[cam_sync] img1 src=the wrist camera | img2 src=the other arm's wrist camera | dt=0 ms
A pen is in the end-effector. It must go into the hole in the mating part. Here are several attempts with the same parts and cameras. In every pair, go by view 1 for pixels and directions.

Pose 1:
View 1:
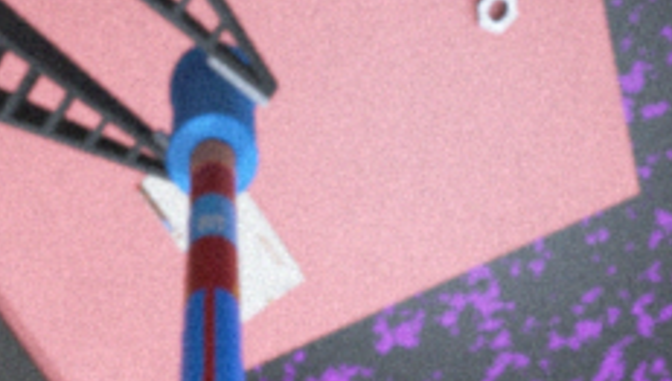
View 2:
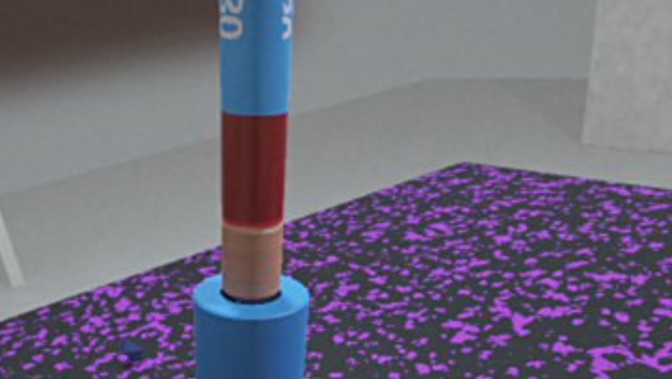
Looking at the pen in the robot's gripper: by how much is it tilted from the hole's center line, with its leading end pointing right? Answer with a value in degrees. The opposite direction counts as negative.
0
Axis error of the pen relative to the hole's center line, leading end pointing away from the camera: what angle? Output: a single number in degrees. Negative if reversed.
0
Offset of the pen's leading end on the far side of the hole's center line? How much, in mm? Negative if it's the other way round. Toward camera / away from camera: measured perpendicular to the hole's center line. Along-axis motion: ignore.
0

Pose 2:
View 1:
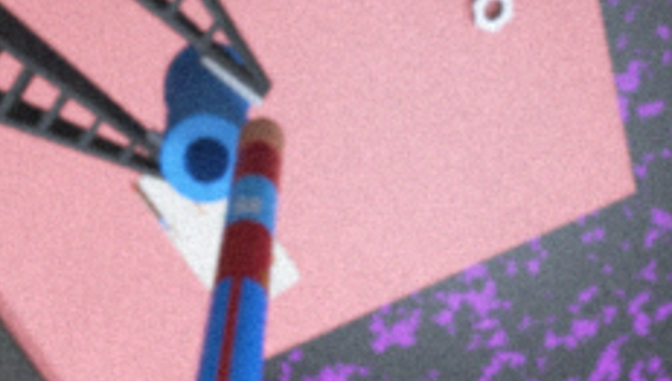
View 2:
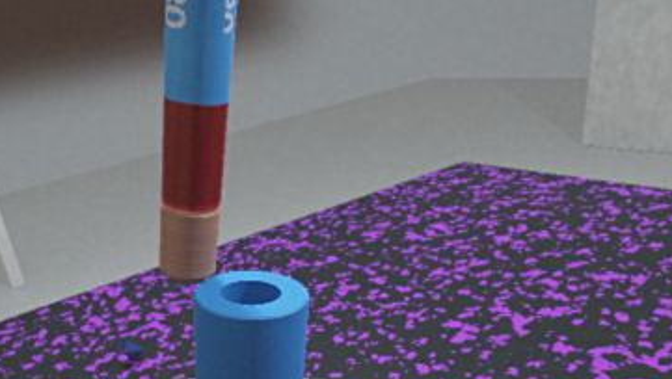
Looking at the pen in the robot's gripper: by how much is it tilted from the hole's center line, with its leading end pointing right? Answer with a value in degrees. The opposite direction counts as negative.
5
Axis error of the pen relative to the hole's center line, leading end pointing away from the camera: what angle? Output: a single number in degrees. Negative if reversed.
-2
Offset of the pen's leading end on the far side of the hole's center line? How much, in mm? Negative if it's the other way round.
-5

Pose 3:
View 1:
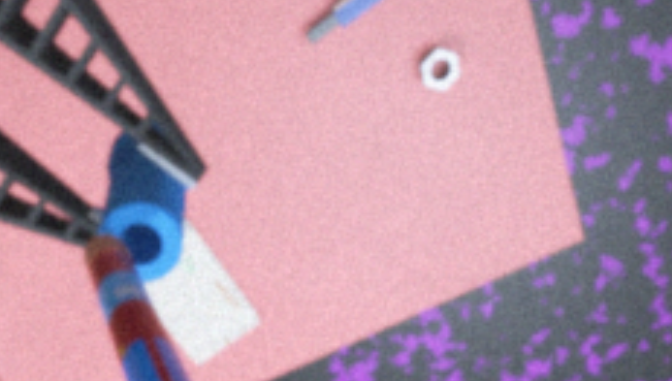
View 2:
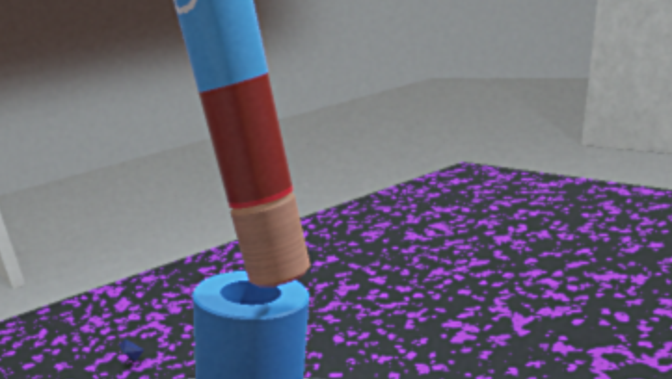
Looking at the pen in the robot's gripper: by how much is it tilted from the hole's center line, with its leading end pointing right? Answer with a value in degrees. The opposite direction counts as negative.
-10
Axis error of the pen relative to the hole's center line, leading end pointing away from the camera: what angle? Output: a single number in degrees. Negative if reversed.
12

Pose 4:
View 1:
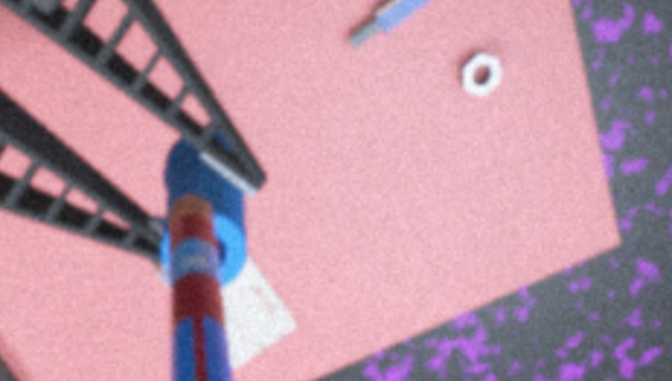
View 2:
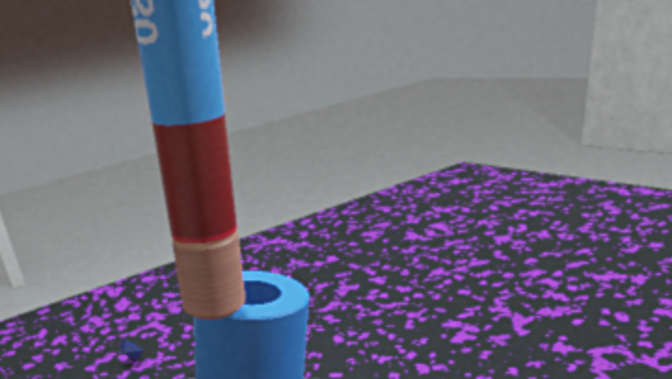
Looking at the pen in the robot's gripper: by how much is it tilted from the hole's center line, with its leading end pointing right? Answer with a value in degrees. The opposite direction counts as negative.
-2
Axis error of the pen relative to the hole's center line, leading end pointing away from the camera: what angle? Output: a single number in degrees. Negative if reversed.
6
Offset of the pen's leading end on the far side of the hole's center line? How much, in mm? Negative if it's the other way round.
-10

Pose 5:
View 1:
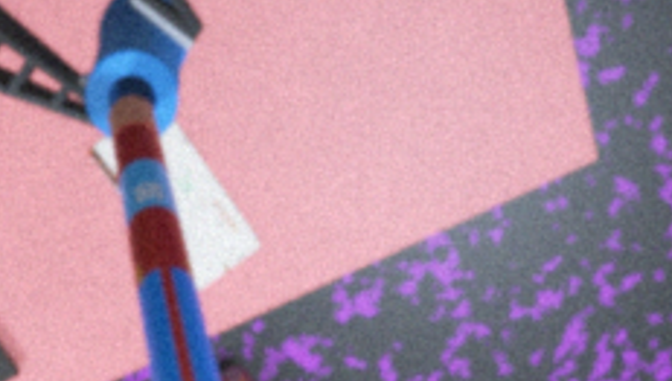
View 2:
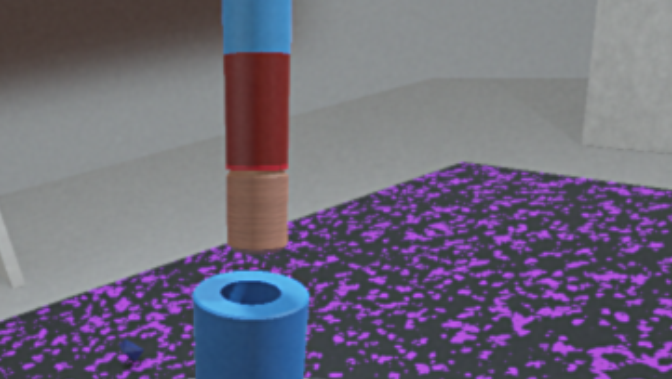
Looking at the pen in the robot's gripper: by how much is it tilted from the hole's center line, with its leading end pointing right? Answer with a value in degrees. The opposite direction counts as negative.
-9
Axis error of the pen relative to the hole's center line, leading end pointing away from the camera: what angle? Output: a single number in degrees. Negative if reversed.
-3
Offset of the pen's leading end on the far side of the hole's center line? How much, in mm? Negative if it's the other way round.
1
